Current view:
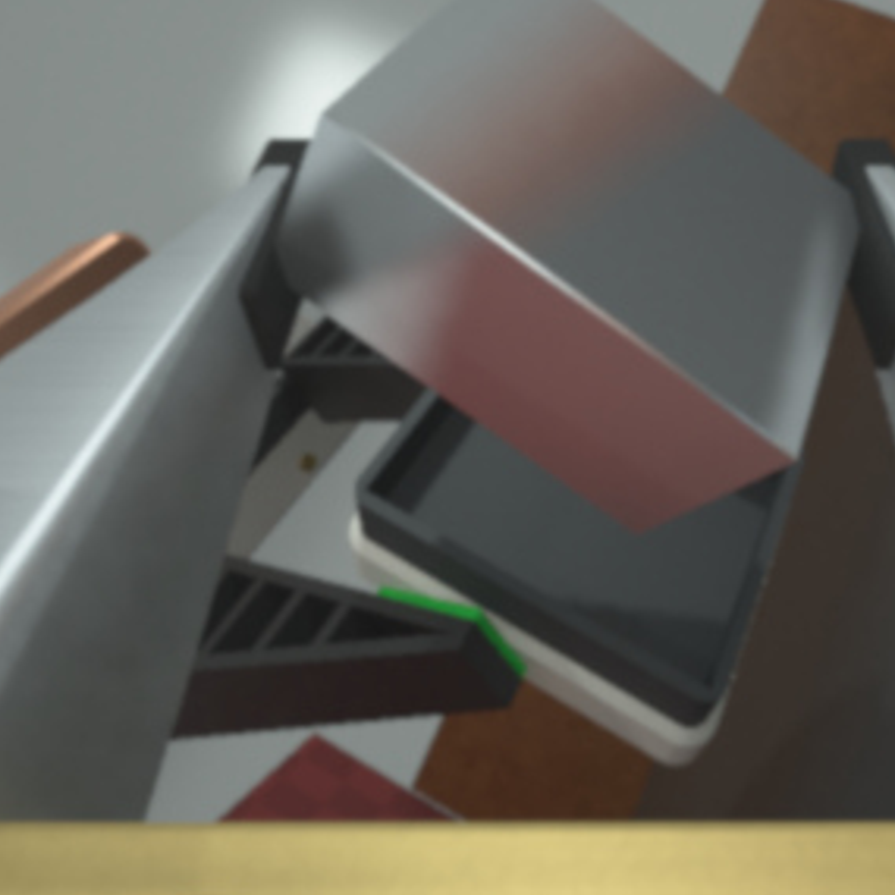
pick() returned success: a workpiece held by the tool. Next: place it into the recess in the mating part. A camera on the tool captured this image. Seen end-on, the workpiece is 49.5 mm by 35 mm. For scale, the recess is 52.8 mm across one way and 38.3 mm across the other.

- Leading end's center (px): (525, 293)
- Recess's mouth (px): (589, 469)
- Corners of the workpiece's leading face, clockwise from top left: (435, 96), (725, 311), (635, 535), (264, 271)
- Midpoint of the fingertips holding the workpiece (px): (577, 176)
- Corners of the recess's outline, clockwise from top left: (502, 310), (794, 450), (710, 689), (364, 489)
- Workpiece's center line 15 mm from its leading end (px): (578, 233)
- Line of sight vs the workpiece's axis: 35.6°
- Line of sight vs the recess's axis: 29.9°
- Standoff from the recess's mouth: 34.7 mm
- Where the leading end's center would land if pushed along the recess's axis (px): (509, 443)
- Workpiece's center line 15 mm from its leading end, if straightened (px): (534, 205)
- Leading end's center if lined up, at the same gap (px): (623, 322)

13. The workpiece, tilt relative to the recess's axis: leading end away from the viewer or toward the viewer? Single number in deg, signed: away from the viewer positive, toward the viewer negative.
8.5

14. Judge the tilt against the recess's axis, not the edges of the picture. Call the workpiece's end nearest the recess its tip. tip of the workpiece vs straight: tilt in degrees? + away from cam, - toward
+8.5°

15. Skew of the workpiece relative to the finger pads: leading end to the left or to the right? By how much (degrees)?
25.9° left

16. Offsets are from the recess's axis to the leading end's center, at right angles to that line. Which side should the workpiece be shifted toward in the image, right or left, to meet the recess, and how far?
Right, 12.4 mm

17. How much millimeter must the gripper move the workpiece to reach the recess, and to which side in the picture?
12.4 mm to the right

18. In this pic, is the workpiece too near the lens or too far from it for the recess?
Too far

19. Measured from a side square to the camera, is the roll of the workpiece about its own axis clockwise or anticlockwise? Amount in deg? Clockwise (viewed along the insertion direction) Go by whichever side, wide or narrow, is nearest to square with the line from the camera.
7.2° anticlockwise

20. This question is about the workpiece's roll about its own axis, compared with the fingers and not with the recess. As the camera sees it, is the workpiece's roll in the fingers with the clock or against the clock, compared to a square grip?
with the clock

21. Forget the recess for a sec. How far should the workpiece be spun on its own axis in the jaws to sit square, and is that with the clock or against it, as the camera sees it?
26.8 degrees against the clock

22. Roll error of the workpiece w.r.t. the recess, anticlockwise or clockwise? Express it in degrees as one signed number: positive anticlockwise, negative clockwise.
3.4

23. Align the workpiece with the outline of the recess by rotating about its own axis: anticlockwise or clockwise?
Clockwise

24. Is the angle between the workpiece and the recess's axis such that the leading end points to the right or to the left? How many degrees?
21.0° left

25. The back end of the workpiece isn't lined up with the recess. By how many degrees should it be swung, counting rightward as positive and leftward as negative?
-21.0°
